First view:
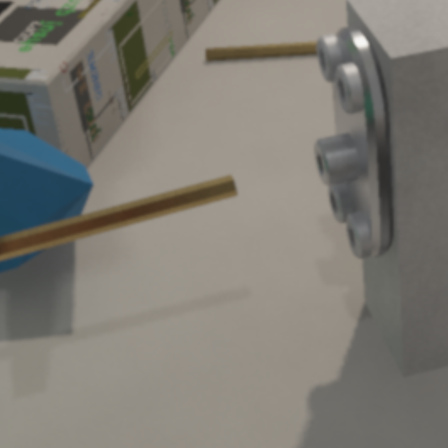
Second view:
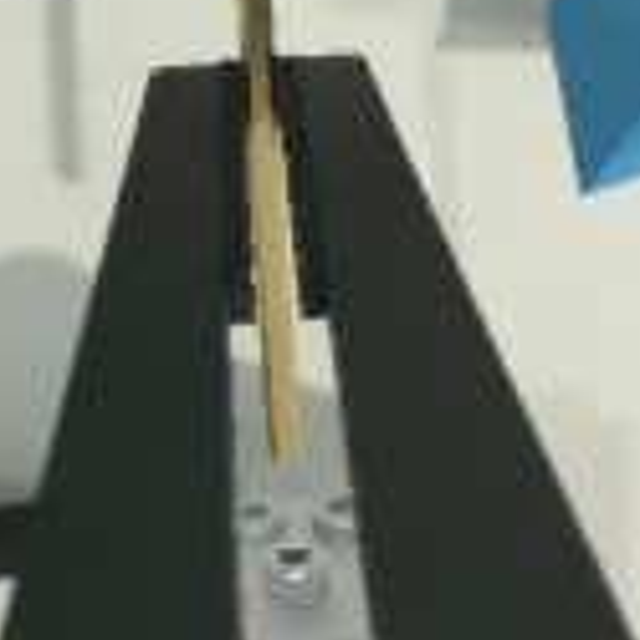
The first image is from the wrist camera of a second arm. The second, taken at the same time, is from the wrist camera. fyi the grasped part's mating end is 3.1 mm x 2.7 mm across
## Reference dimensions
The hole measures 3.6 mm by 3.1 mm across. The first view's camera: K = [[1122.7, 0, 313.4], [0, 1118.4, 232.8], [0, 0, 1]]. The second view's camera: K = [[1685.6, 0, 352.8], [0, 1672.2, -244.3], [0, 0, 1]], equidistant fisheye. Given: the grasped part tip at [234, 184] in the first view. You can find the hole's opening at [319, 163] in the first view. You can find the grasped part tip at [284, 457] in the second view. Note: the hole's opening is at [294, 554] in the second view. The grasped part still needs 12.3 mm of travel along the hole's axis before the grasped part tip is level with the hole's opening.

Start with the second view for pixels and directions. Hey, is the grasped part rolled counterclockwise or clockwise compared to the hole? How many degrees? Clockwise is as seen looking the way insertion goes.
Hard to tell from this view: somewhere between 23 degrees clockwise and 10 degrees counterclockwise. A closer look or another angle would help.

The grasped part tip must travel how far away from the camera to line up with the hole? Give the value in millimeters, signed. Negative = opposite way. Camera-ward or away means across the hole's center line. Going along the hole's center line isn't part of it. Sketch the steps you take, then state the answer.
The second view: tip at [284, 457], hole at [294, 554]
The first view: tip at [234, 184], hole at [319, 163]
Let g be the gap along the axis, d the offset away from the second view's camera, and s the offset to the right in the second view
s ≈ 0.0 mm
In the second view it looks 9.7 mm out along the axis: 0.76 g + 0.65 d = 9.7
In the first view it looks 0.5 mm across the axis (down is positive): 0.86 d - 0.52 s = 0.5
Solving: g = 12.3 mm, d = 0.6 mm
Final answer: -0.6

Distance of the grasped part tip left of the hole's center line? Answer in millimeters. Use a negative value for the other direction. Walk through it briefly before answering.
Tip at [284, 457], hole at [294, 554]
Gap along the axis ≈ 12.3 mm
Pushed straight in, it lands at [293, 551]
Its miss has a component of 0.5 px left
Scale that way ≈ 10.07 px/mm
Offset = 0.5 / 10.07 = 0.0 mm
Final answer: 0.0

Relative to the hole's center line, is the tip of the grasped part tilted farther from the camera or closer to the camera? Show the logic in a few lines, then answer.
If it were straight, the grasped part would be seen about 53° from end-on
It's seen about 57° from end-on
Its back end leans 57 - 53 = 4° farther from the camera, so its tip points closer to the camera
Final answer: Closer
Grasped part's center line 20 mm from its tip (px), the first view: [92, 223]
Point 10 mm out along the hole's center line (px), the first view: [250, 178]
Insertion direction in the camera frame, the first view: [0.96, -0.22, 0.17]
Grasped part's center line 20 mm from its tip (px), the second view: [272, 277]
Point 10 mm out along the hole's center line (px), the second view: [287, 478]
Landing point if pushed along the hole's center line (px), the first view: [320, 166]

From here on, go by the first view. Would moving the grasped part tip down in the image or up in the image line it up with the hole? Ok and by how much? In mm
0.5 mm up
